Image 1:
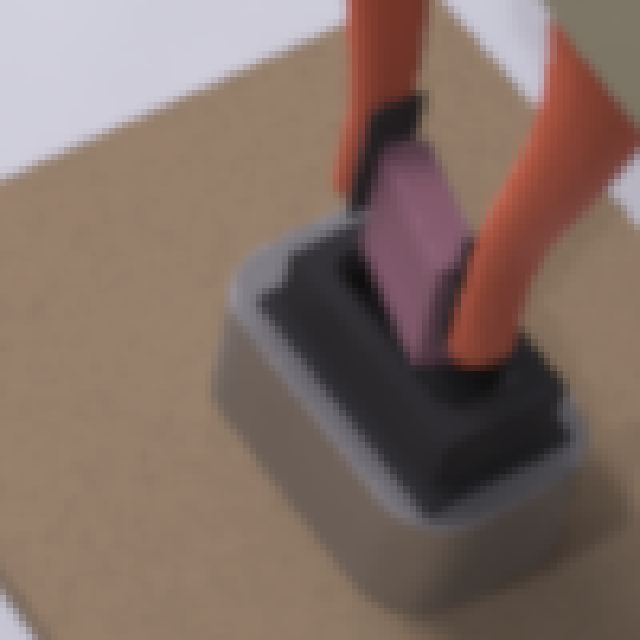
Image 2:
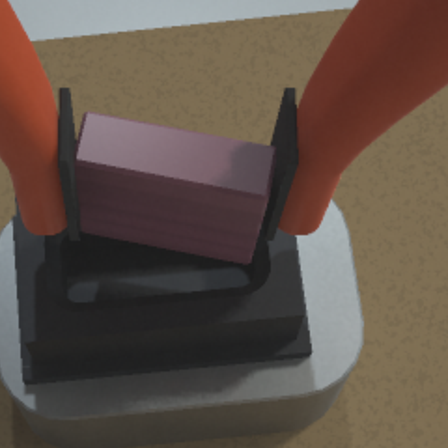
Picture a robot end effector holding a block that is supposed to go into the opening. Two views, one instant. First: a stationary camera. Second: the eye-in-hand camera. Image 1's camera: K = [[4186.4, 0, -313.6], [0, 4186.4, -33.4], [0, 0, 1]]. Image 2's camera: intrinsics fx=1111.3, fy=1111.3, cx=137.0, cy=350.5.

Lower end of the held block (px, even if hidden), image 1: (409, 300)
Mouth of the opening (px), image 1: (427, 318)
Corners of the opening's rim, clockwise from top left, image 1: (343, 265), (402, 237), (513, 371), (454, 401)
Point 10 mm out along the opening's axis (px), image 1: (440, 276)
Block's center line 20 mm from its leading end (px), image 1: (432, 210)
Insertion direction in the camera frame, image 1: [-0.03, 0.63, 0.77]
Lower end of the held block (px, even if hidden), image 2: (169, 225)
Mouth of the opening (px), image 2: (156, 253)
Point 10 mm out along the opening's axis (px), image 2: (154, 225)
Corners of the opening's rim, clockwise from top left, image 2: (57, 228), (249, 208), (258, 280), (62, 299)
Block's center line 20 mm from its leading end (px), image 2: (174, 160)
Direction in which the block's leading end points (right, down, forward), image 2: [0.00, 0.27, 0.96]
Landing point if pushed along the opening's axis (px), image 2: (170, 235)
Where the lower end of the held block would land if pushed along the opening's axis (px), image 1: (405, 314)
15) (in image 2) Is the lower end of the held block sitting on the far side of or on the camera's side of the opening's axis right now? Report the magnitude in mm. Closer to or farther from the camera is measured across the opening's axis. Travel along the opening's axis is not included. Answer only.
Far side, 2.5 mm
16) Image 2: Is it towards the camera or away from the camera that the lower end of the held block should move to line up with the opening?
Towards
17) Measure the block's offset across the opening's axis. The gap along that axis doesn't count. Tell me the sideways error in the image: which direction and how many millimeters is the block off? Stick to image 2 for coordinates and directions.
Right, 2.0 mm
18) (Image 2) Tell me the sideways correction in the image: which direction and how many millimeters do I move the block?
Left, 2.0 mm
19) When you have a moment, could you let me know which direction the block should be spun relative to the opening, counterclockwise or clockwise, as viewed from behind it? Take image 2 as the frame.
Counterclockwise
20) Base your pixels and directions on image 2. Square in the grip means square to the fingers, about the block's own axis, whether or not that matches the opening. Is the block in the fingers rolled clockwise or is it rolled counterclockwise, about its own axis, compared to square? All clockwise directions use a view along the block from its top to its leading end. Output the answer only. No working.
Clockwise
